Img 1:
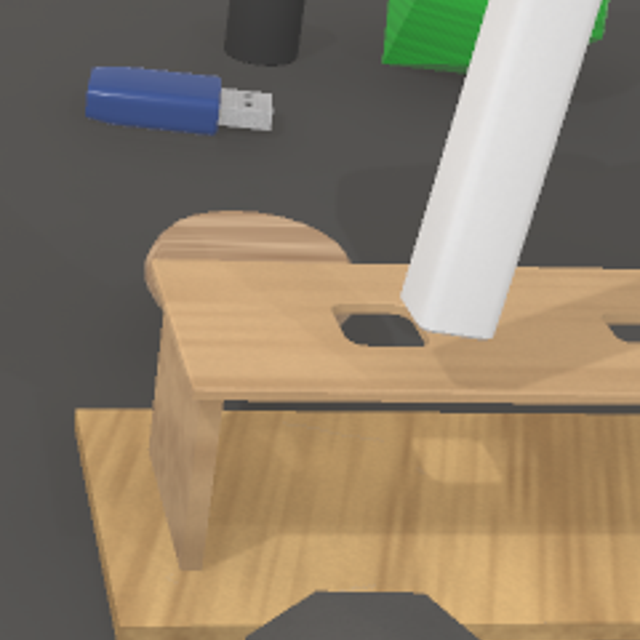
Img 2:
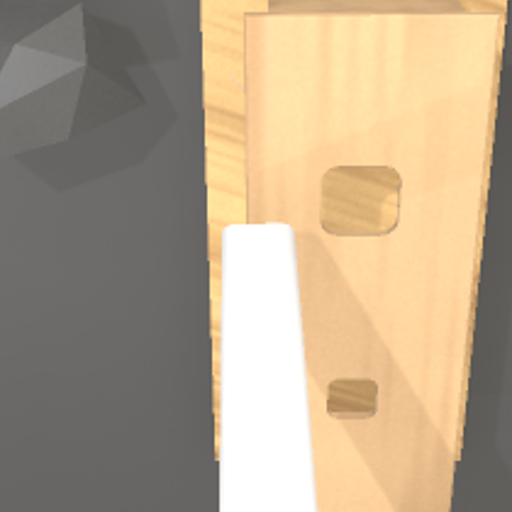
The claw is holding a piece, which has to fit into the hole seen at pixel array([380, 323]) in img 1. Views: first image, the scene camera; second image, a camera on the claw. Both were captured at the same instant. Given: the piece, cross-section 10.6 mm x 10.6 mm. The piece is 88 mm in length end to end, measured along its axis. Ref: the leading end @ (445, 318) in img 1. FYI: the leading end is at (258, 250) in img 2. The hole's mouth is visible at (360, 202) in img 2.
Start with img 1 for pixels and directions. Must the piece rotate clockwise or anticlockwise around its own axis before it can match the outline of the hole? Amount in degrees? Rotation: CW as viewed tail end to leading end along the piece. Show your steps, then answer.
Across its leading end, its midline runs from (410, 313) to (479, 323)
Matched to the hole, that would run from (410, 313) to (479, 323)
So it's rolled about 0°
=> 0 deg

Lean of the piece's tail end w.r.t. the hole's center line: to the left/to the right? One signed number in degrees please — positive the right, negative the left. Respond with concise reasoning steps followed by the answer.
Leading end at (445, 318)
30 mm back along its center line: (511, 105)
If it were straight, that would be at (483, 105)
The difference has a component of 28.6 px to the right
At about 8.28 px/mm, that's 28.6 / 8.28 = 3.5 mm
Its tail end leans asin(3.5 / 30) = 7° that way, so its leading end points to the left
=> 7

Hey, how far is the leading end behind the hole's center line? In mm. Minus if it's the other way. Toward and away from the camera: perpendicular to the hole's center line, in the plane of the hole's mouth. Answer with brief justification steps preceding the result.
Img 1: leading end at (445, 318), hole at (380, 323)
Img 2: leading end at (258, 250), hole at (360, 202)
Let g be the gap along the axis, d the offset away from img 1's camera, and s the offset to the right in img 1
s ≈ 8.3 mm
In img 1 it looks 2.2 mm out along the axis: 0.89 g + 0.46 d - 0.01 s = 2.2
In img 2 it looks -15.9 mm across the axis (right is positive): 0.85 d - 0.52 s = -15.9
Solving: g = 9.6 mm, d = -13.6 mm
=> -13.6

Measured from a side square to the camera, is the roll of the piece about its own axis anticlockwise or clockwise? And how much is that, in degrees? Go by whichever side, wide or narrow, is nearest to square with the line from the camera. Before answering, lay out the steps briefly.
Across its leading end, its midline runs from (410, 313) to (479, 323)
Square to the camera, that would run from (409, 306) to (481, 330)
So it's rolled about 25° anticlockwise
=> 25 deg anticlockwise

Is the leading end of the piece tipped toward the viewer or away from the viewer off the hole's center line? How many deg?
4 deg toward

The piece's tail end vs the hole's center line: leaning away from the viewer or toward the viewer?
away
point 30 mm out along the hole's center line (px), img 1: (412, 126)
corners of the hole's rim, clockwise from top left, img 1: (328, 302), (409, 303), (435, 346), (349, 345)
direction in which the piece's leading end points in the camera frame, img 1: [-0.21, 0.93, 0.31]
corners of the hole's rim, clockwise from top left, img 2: (322, 167), (401, 167), (397, 236), (320, 236)
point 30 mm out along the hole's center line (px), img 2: (378, 310)
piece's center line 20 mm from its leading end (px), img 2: (261, 344)
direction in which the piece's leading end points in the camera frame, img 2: [-0.03, -0.58, 0.82]
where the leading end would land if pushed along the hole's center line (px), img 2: (258, 219)
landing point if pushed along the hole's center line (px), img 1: (434, 383)

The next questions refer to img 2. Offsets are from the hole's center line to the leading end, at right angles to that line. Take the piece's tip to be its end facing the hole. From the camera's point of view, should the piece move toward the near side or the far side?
Toward the near side.

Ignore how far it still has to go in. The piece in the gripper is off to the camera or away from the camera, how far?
Away from the camera, 1.6 mm.
